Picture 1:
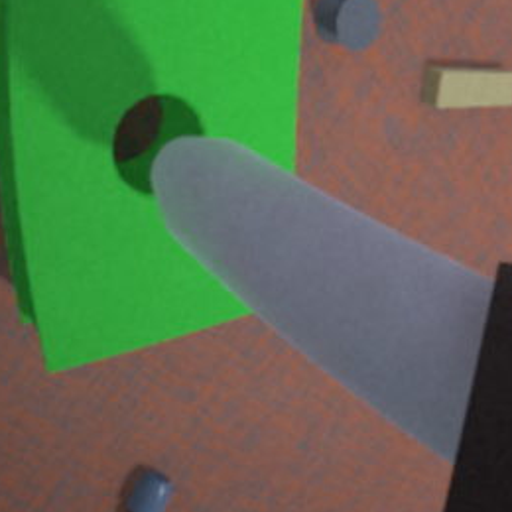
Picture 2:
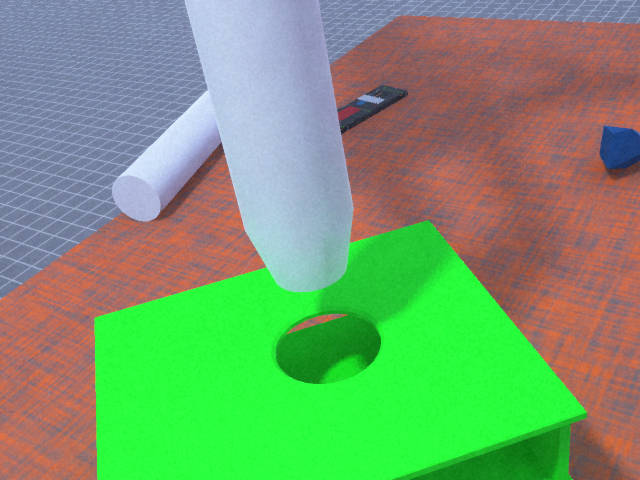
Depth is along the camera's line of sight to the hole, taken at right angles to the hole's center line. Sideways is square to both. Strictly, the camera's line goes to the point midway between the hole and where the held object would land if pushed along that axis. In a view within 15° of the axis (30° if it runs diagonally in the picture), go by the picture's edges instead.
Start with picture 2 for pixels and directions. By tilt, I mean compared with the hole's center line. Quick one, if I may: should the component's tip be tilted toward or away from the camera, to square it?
Away

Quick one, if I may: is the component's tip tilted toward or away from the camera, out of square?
Toward

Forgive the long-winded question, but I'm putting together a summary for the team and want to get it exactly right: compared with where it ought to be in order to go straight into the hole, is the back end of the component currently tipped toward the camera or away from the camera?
Away

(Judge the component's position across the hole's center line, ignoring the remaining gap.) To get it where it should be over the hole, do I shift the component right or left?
right

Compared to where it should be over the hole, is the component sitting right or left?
left

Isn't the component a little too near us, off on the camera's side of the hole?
No

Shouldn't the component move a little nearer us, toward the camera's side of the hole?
Yes
